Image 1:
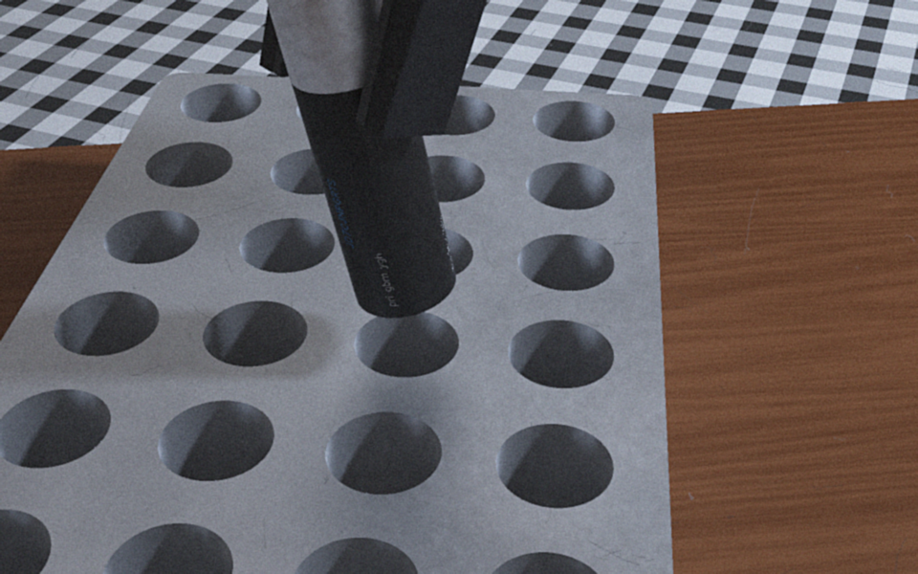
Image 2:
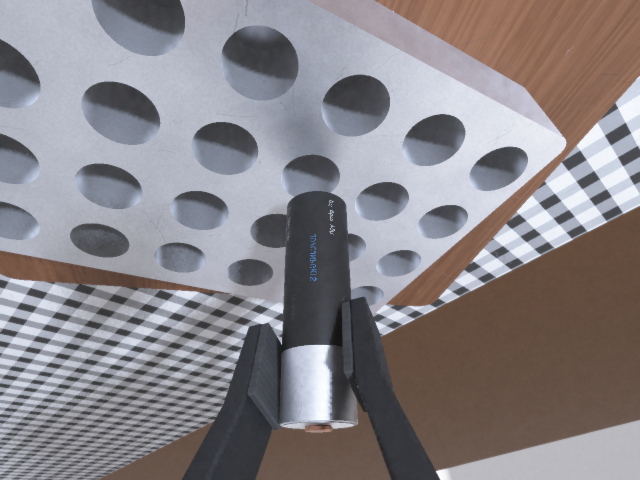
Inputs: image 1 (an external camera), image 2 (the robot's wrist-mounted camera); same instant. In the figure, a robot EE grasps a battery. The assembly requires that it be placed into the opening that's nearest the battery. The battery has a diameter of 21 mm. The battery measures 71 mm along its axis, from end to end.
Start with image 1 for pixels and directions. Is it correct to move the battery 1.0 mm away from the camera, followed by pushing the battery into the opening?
No. Tilt the battery's rear end 11° right, pivoting on its tip. Then make that move, and slide it straight in.
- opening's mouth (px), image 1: [406, 342]
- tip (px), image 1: [406, 287]
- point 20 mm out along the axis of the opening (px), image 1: [404, 267]
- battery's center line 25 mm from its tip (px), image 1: [378, 185]
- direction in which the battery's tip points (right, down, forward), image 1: [0.19, 0.79, 0.59]
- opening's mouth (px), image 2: [310, 178]
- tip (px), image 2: [316, 208]
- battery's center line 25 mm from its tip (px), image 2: [317, 272]
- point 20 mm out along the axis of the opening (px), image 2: [314, 217]
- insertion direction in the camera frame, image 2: [-0.09, -0.77, 0.64]
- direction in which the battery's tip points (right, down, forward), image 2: [-0.01, -0.87, 0.50]
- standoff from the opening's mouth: 15.7 mm
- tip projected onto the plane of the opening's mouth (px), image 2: [313, 178]
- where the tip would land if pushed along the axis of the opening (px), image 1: [408, 345]
